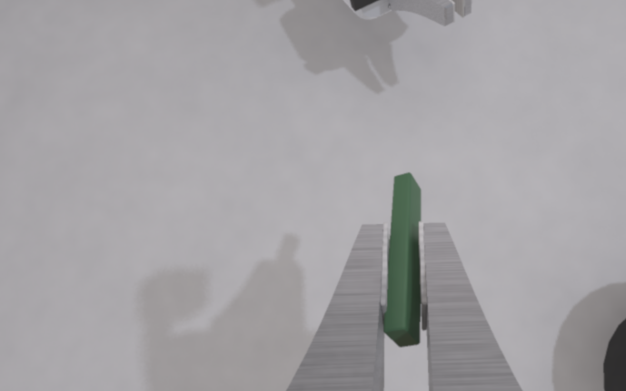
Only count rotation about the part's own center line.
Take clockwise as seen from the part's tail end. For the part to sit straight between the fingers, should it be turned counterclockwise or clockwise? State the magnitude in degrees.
22 deg clockwise
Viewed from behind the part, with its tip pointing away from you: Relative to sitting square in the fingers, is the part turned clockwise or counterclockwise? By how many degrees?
22 deg counterclockwise
